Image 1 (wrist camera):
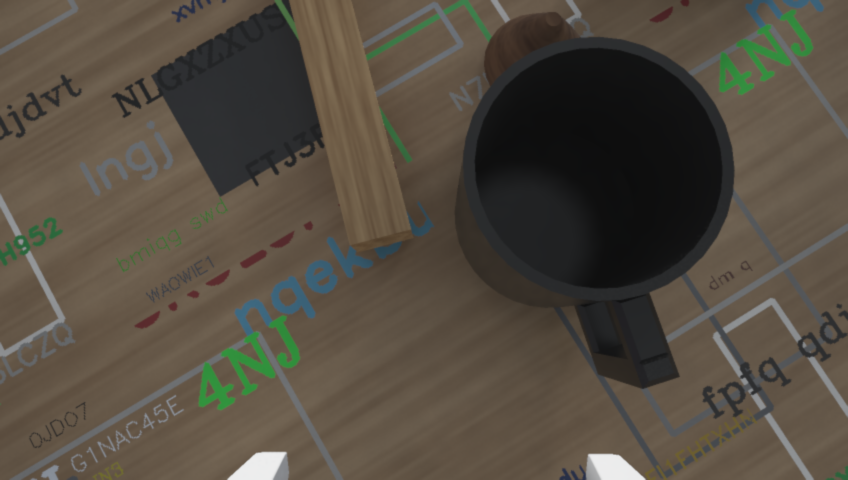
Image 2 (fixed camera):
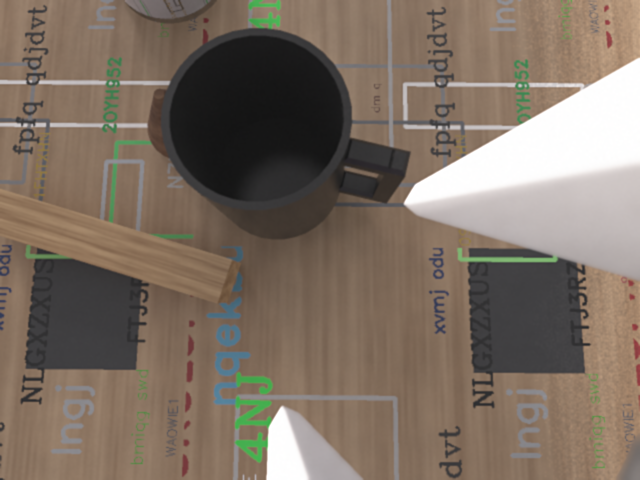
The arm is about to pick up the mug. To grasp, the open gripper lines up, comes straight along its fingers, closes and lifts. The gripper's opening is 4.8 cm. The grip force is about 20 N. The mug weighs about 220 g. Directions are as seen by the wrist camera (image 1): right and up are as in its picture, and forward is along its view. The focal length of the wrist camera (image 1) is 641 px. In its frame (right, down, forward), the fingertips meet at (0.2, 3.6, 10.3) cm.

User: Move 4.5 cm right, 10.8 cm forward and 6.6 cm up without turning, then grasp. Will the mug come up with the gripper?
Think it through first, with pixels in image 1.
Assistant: Open fingertips: (492, 148) and (639, 147)
Their height above the table: 6.8 cm
Way in: a finger hits the mug at (476, 187).
Answer: No.
